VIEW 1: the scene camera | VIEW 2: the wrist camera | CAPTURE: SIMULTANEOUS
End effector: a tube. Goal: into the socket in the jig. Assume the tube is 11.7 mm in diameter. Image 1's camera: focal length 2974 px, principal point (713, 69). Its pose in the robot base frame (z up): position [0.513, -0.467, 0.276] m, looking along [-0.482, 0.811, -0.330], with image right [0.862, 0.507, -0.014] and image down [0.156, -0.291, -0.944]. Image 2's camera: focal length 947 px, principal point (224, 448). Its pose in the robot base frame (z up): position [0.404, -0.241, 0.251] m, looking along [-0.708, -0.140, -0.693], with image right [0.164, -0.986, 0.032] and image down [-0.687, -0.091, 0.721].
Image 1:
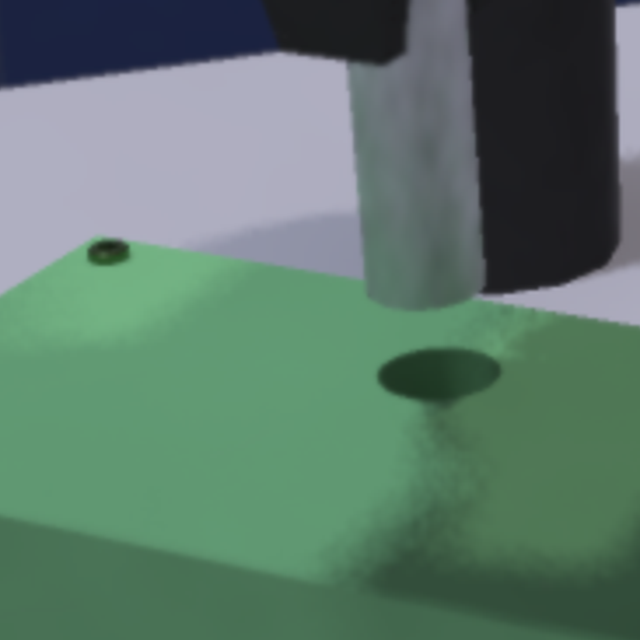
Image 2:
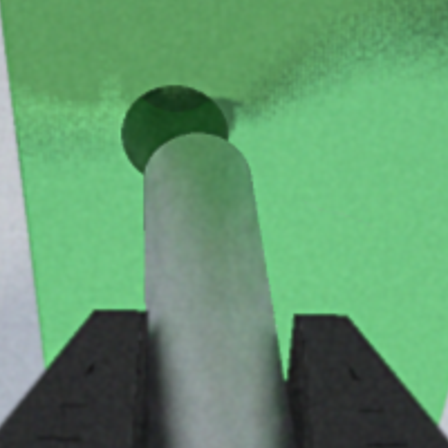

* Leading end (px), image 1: (425, 285)
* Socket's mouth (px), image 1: (439, 373)
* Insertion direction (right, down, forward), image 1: [0.01, 0.94, 0.33]
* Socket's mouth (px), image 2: (175, 137)
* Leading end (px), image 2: (197, 183)
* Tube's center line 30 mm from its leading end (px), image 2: (214, 370)
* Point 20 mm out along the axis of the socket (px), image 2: (174, 234)
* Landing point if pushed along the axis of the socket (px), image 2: (196, 135)
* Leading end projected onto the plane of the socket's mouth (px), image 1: (430, 383)
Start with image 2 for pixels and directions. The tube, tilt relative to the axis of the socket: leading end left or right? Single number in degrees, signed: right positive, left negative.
-2
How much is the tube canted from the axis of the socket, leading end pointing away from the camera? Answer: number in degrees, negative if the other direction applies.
0
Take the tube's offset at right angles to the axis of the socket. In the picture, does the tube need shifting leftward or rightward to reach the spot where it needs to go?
It needs shifting leftward.
